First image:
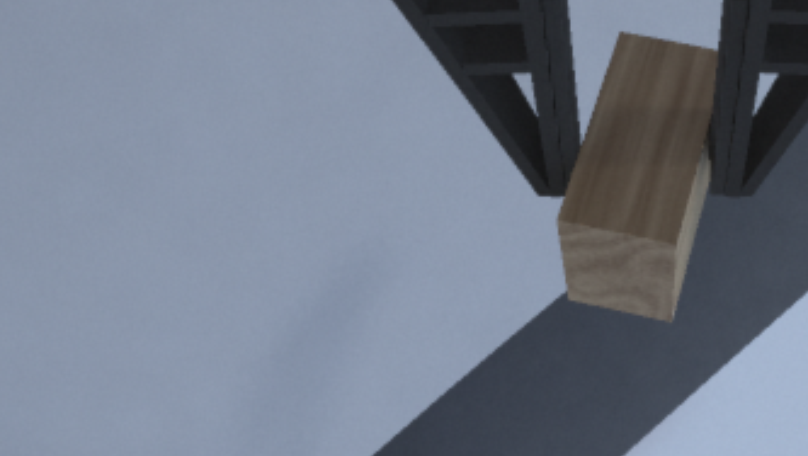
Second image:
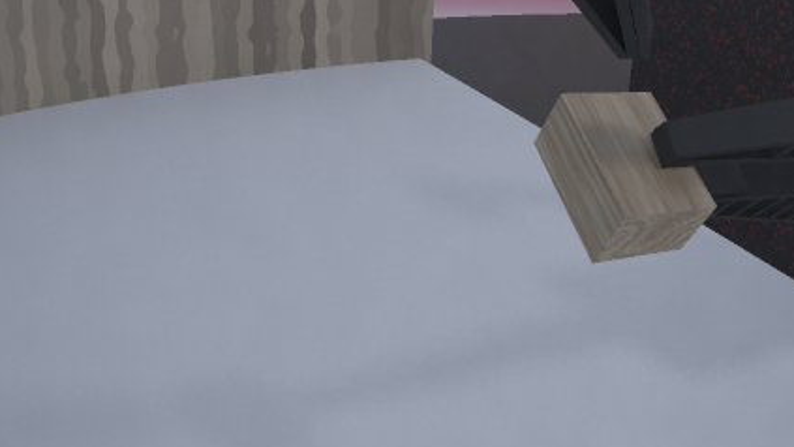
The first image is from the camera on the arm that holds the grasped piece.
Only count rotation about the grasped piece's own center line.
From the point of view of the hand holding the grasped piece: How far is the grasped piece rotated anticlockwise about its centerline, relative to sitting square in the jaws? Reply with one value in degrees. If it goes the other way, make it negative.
-14
